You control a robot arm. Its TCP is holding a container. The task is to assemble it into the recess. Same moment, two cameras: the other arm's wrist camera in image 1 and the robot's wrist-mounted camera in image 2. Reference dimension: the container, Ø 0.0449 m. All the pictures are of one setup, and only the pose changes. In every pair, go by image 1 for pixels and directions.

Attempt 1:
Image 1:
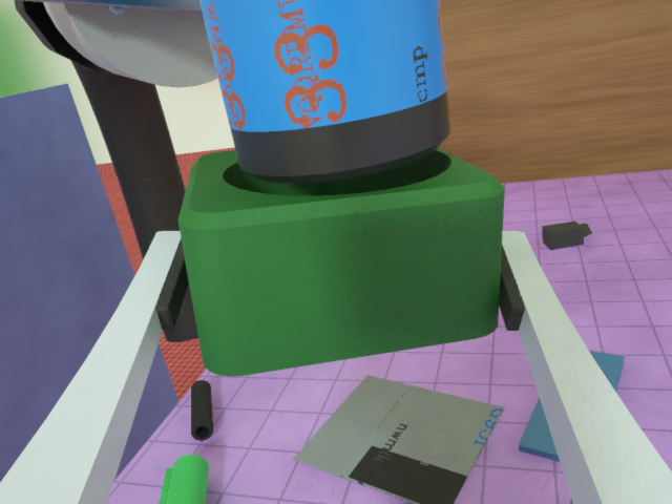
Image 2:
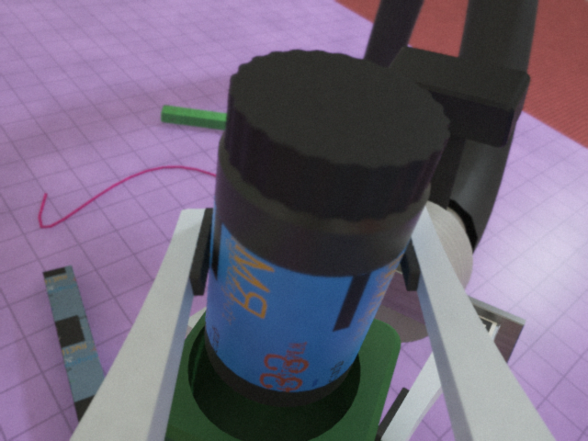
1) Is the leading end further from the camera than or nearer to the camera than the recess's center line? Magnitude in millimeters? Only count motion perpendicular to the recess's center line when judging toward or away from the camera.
Nearer, 5.2 mm
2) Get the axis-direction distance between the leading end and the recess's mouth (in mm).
3.5 mm

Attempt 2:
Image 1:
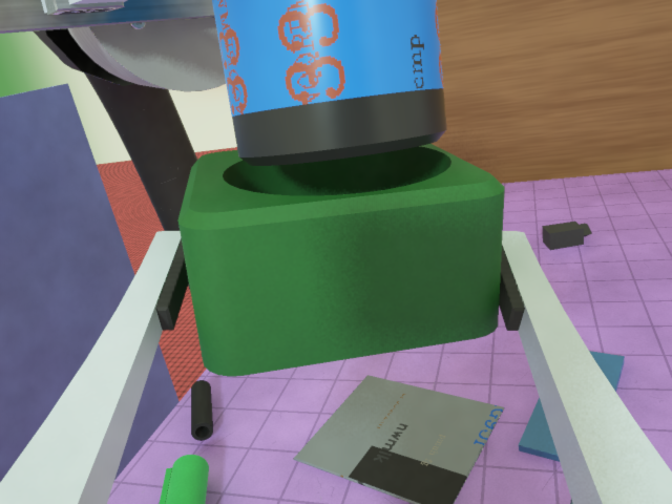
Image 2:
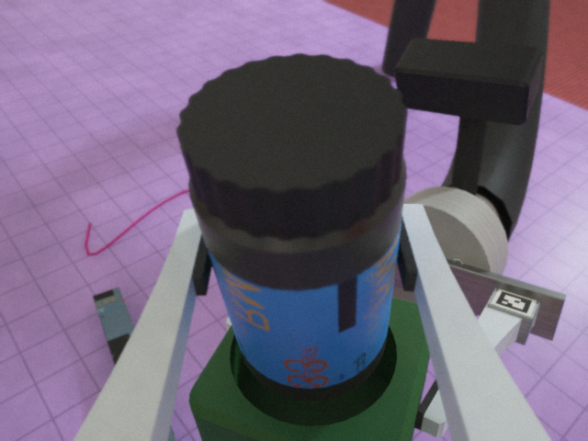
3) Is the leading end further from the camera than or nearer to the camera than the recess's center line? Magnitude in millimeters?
Nearer, 2.8 mm
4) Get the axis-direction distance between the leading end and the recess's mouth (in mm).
3.3 mm

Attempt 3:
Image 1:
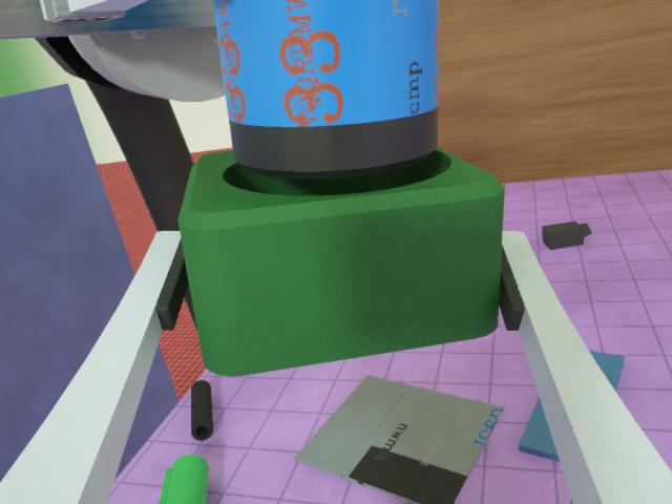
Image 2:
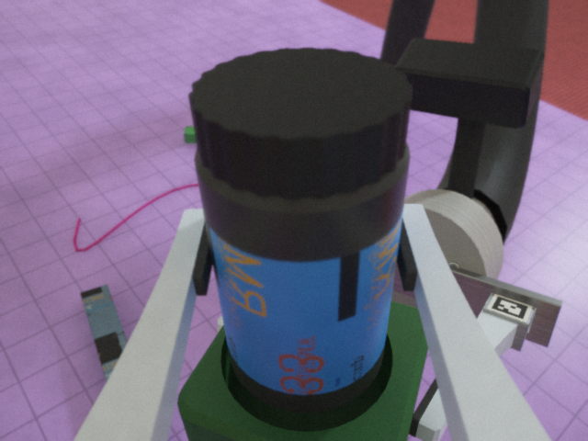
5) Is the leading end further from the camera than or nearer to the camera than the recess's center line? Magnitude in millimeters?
0.0 mm
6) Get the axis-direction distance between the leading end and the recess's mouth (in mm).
1.8 mm

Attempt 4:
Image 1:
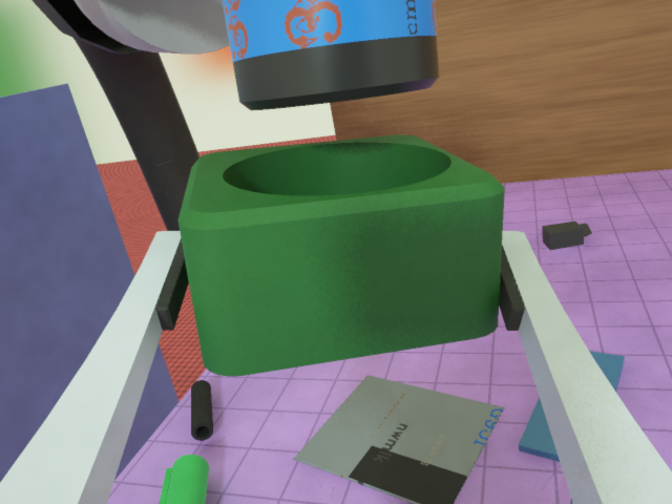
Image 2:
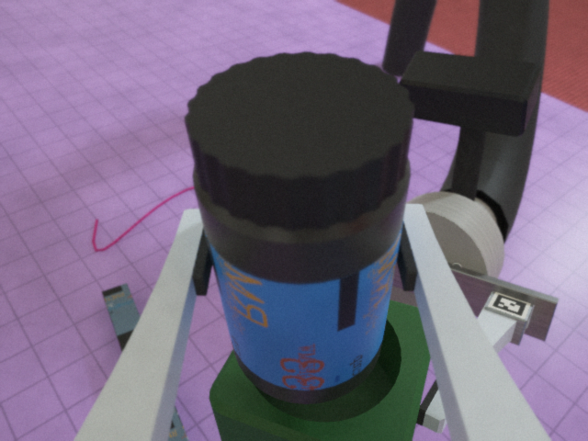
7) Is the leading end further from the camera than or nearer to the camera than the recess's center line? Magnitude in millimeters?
Further, 6.6 mm
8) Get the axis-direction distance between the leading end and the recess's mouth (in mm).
13.6 mm

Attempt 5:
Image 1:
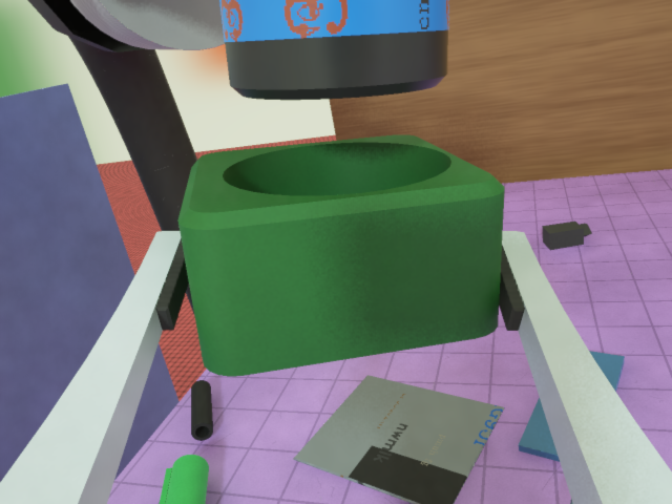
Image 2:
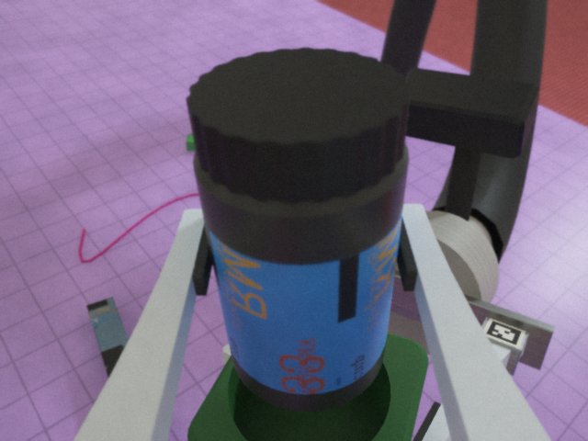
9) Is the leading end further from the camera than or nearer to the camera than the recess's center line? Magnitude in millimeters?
Nearer, 2.1 mm
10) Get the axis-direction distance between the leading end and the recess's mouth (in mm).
16.6 mm
